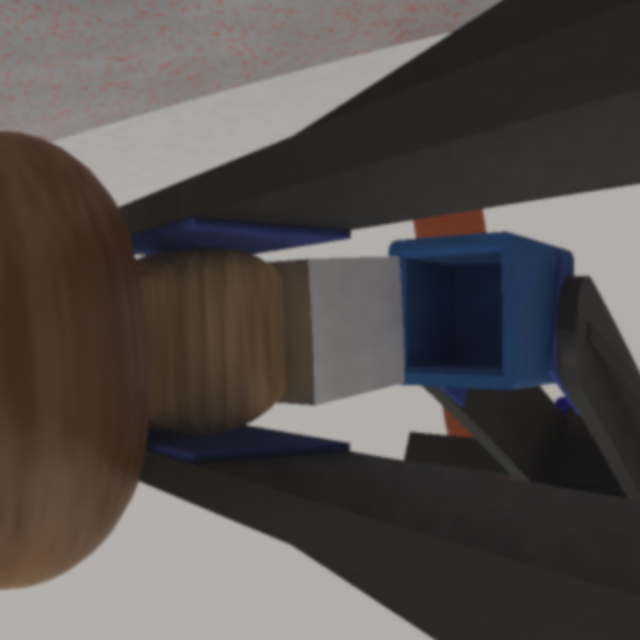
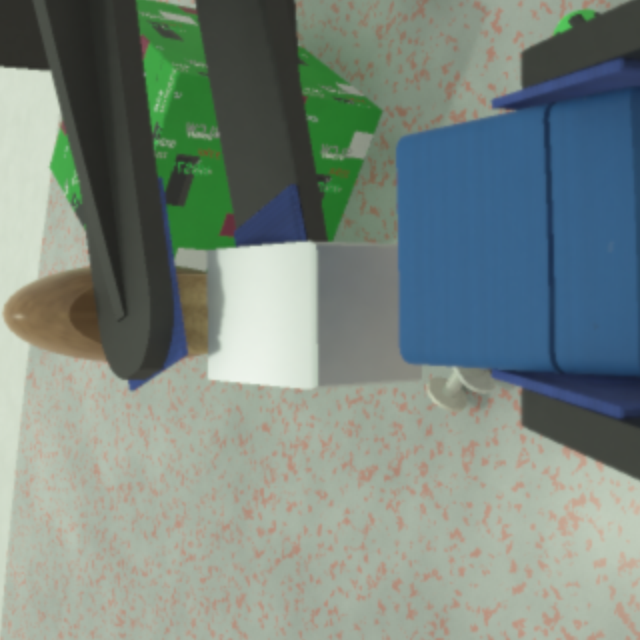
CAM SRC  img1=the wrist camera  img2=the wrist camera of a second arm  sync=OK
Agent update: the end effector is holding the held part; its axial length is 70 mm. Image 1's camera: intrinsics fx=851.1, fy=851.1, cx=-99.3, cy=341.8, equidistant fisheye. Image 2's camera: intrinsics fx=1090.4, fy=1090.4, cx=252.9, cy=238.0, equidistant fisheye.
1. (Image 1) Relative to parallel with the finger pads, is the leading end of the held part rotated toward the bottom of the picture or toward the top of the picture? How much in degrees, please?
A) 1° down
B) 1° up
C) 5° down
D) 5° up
D

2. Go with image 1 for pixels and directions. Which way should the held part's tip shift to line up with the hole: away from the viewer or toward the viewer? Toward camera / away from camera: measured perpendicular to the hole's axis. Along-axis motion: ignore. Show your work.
Image 1: leading end at x=354, y=320, hole at x=451, y=311
Image 2: leading end at x=371, y=314, hole at x=485, y=250
Let g be the gap along the axis, d the offset away from image 1's camera, and s the offset downward in image 1
s ≈ 2.0 mm
In image 1 it looks 13.9 mm out along the axis: 0.43 g + 0.9 d - 0.02 s = 13.9
In image 2 it looks 13.9 mm out along the axis: 0.66 g + 0.01 d + 0.75 s = 13.9
Solving: g = 18.7 mm, d = 6.6 mm
So: toward

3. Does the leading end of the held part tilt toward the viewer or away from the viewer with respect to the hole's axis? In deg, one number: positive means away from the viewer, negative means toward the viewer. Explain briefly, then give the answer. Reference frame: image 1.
If it were straight, the held part would be seen about 32° from end-on
It's seen about 32° from end-on
Its back end leans 32 - 32 = 0°
So: 0

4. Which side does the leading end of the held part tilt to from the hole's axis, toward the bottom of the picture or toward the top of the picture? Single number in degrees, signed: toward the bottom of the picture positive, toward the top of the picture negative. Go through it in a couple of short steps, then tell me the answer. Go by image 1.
Leading end at x=354, y=320
50 mm back along its center line: x=89, y=353
If it were straight, that would be at x=87, y=310
The difference has a component of 42.6 px toward the bottom of the picture
At about 9.97 px/mm, that's 42.6 / 9.97 = 4.3 mm
Its back end leans asin(4.3 / 50) = 5° that way, so its leading end points toward the top of the picture
So: -5
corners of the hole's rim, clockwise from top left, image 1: x=403, y=257, x=498, y=251, x=500, y=369, x=404, y=367
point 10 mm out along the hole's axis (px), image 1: x=422, y=309
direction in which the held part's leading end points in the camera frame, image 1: [0.88, -0.08, 0.46]
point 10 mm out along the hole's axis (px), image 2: x=426, y=254
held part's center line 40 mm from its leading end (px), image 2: x=195, y=313
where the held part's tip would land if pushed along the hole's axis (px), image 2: x=474, y=314
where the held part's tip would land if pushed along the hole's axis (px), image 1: x=414, y=322
